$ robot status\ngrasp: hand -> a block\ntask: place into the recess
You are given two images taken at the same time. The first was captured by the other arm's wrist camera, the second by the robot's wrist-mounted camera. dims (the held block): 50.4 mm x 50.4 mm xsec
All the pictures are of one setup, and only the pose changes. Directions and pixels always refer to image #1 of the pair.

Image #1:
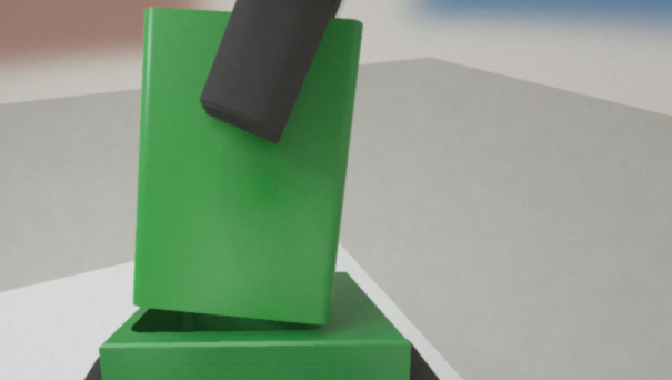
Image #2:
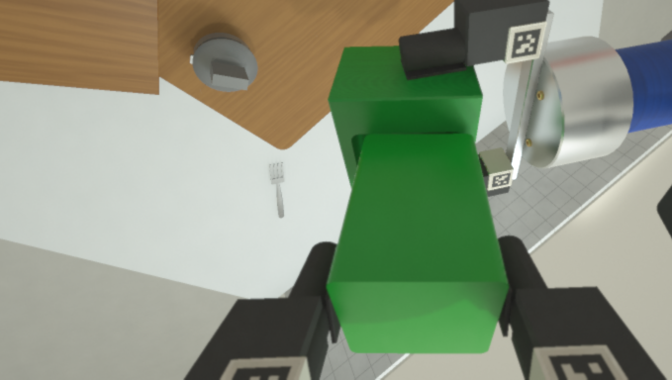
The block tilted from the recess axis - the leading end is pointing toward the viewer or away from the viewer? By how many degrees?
1.3° toward

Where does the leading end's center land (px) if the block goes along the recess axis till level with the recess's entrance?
[238, 304]

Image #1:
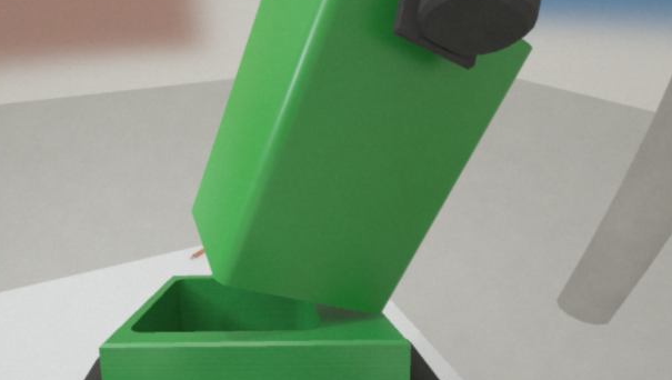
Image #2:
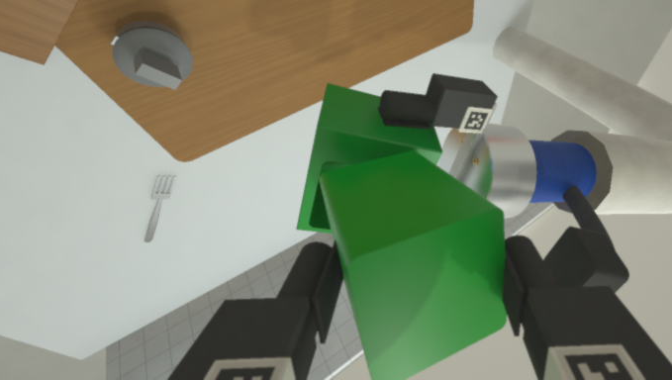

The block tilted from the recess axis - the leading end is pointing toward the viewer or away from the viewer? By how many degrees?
10.3° away

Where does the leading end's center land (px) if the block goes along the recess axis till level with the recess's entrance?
[277, 302]

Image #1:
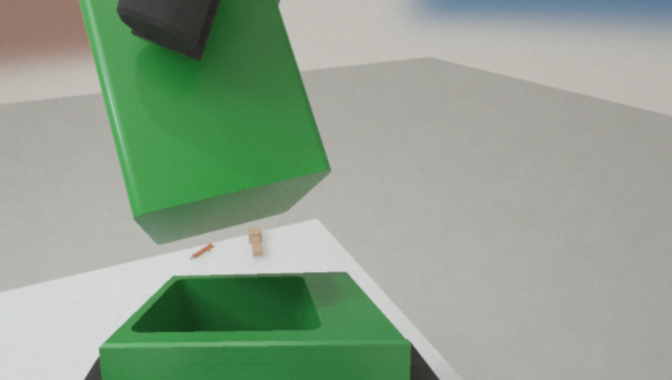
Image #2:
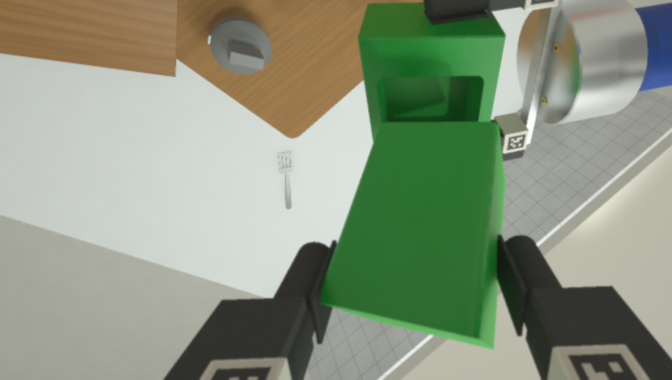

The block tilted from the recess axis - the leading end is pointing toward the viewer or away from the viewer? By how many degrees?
15.9° toward

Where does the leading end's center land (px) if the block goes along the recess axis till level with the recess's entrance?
[234, 304]

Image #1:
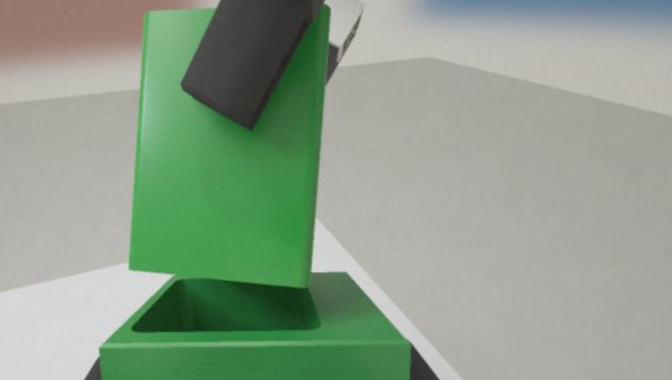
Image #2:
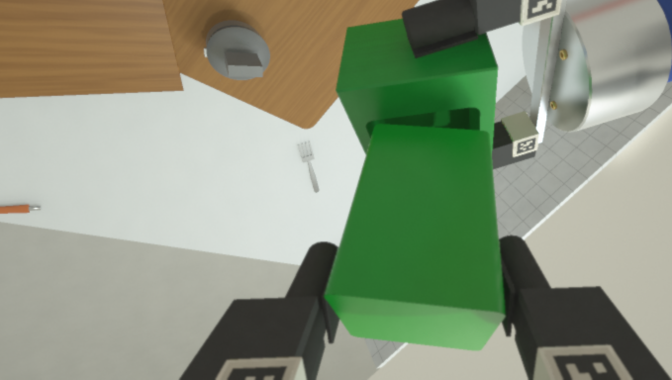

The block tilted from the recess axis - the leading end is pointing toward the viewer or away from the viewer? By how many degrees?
7.1° toward

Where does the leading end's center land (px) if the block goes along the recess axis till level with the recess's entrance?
[235, 298]
